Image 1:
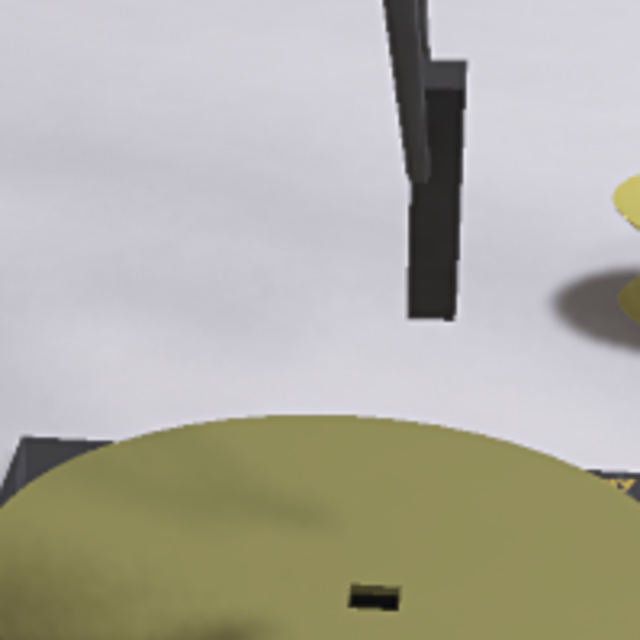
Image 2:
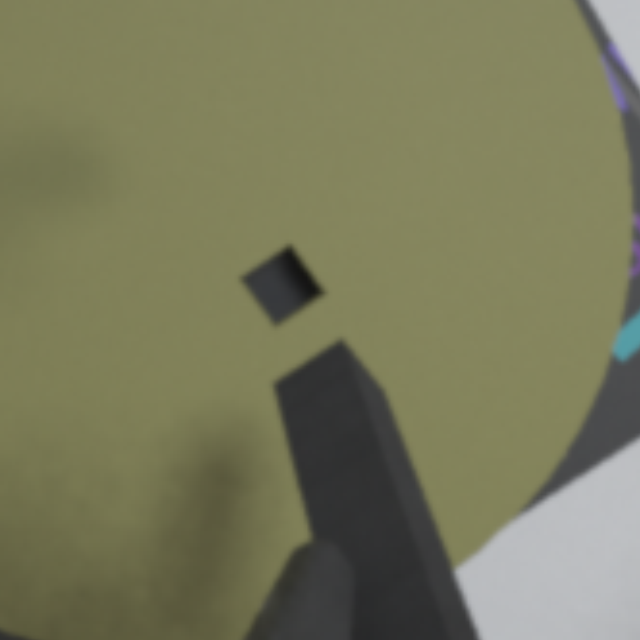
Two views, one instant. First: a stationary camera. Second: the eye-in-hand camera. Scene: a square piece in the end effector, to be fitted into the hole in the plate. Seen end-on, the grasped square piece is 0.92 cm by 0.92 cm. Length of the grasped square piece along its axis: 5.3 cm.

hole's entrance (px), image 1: [374, 597]
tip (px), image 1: [432, 305]
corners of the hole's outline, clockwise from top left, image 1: [350, 583], [401, 587], [398, 611], [346, 607]
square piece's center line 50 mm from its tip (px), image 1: [439, 85]
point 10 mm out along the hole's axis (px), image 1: [376, 553]
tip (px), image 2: [328, 385]
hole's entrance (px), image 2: [282, 286]
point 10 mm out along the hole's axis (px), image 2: [282, 303]
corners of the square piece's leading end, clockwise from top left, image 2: [271, 381], [341, 335], [384, 389], [316, 432]
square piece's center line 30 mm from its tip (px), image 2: [388, 572]
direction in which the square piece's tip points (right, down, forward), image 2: [-0.26, -0.50, 0.83]
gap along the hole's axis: 63 mm
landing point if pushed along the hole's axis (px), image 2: [316, 249]
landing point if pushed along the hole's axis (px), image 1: [414, 595]
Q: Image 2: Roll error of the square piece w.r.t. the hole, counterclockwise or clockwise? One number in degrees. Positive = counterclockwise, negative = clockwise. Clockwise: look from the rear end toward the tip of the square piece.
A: 0
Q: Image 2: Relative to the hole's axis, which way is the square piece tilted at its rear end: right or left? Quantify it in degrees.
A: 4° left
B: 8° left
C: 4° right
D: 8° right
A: D
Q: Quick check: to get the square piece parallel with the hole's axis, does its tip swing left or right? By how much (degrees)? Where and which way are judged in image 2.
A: right, 8°
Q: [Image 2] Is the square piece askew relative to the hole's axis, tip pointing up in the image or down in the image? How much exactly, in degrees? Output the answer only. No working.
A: up, 15°
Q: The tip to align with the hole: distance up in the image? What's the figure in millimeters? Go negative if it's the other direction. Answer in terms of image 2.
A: -6
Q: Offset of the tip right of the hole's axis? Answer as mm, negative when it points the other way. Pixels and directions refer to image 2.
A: +6
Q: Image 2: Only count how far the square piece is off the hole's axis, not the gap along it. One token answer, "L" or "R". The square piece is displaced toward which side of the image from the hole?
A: R
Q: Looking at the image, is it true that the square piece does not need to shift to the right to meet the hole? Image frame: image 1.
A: Yes
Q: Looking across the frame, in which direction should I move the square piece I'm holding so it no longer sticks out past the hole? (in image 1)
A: To the left.
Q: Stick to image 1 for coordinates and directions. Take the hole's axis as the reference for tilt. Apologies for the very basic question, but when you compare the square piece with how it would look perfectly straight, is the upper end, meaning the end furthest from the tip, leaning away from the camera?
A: No
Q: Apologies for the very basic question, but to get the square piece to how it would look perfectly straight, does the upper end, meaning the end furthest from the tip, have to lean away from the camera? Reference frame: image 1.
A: Yes
